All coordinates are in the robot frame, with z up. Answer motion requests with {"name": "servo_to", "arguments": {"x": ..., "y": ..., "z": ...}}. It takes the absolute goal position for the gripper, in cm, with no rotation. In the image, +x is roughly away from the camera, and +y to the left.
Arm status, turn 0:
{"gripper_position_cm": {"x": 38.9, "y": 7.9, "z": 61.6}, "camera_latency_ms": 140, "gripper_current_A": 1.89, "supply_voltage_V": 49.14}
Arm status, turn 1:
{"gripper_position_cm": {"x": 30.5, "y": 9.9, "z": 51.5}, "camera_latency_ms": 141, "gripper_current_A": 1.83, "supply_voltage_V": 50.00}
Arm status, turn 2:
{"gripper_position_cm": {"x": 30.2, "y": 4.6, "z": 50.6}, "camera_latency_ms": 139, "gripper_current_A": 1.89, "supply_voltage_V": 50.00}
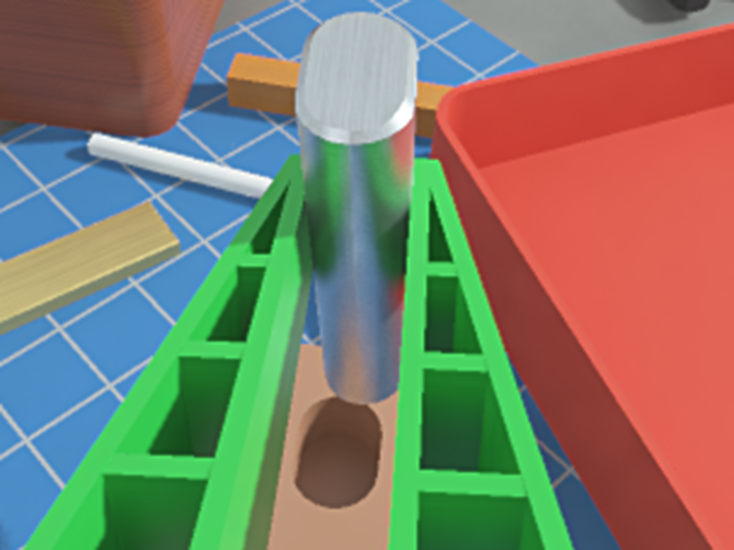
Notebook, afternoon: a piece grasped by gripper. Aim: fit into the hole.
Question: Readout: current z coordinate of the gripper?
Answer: 50.6 cm
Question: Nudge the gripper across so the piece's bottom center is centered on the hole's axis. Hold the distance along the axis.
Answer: {"name": "servo_to", "arguments": {"x": 30.2, "y": 5.0, "z": 50.6}}
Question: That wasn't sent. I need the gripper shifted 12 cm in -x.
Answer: {"name": "servo_to", "arguments": {"x": 18.2, "y": 4.6, "z": 50.6}}
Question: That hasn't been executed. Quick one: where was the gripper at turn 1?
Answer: {"x": 30.5, "y": 9.9, "z": 51.5}
